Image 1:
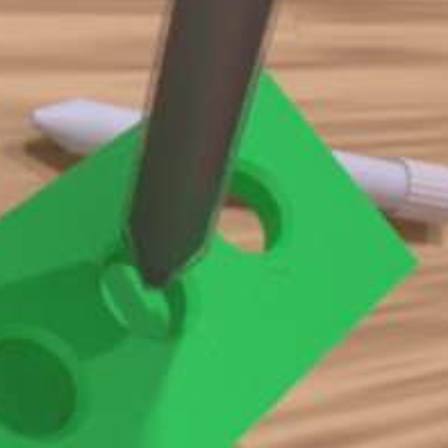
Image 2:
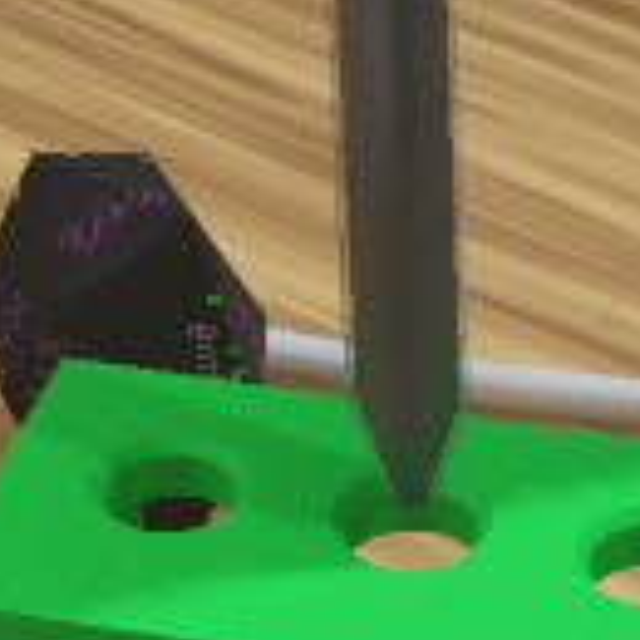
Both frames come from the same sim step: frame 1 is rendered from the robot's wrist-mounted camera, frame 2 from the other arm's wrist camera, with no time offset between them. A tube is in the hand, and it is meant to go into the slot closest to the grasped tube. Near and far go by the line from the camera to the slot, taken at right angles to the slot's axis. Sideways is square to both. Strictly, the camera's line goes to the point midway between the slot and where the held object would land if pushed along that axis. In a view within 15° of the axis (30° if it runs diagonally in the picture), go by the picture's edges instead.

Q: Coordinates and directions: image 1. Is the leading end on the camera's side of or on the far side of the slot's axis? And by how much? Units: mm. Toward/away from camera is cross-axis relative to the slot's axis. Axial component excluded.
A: 0.2 mm to the far side
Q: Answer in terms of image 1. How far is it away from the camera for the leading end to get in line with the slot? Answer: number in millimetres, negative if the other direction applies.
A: -0.2
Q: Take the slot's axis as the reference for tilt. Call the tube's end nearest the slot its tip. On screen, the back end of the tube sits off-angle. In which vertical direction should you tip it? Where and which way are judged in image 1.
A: Down
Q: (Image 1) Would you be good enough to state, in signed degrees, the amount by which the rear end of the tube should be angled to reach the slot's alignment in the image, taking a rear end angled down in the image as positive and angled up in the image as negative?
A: +20°
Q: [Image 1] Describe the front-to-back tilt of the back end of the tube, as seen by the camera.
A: Leaning toward the camera
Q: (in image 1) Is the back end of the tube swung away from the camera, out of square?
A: No
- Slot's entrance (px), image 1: [149, 287]
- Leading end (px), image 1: [153, 284]
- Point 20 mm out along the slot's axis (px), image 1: [237, 206]
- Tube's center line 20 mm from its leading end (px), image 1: [182, 167]
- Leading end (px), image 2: [413, 514]
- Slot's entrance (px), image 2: [411, 519]
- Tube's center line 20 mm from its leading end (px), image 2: [403, 283]
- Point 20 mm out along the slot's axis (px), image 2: [406, 322]
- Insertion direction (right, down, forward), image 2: [-0.04, 0.73, 0.68]
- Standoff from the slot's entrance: 0.6 mm
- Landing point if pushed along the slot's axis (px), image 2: [413, 519]
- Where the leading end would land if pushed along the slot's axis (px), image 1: [150, 287]
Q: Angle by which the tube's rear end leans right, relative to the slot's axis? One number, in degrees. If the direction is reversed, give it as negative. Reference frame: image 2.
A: -1
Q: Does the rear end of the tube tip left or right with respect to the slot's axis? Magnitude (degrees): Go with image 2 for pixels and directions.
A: 1° left
